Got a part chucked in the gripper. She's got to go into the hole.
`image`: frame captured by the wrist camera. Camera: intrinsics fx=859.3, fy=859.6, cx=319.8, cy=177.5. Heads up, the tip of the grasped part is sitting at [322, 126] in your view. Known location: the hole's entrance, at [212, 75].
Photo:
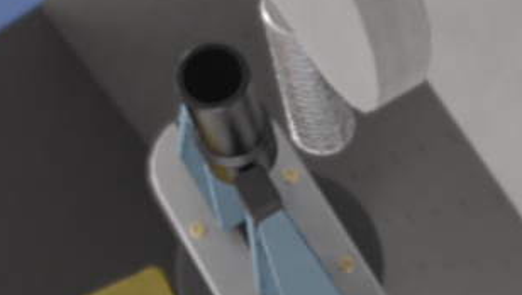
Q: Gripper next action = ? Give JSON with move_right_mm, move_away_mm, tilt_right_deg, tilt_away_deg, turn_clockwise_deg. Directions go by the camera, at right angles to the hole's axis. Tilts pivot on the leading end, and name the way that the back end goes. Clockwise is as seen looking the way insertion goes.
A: {"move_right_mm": -15.2, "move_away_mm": 18.8, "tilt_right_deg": 1, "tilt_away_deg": -6, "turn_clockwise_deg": 0}
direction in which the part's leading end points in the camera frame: [0.08, 0.39, 0.92]
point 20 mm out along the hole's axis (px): [191, 20]
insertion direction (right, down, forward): [0.04, 0.30, 0.95]
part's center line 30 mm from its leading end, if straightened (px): [314, 37]
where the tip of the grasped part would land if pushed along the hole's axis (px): [325, 153]
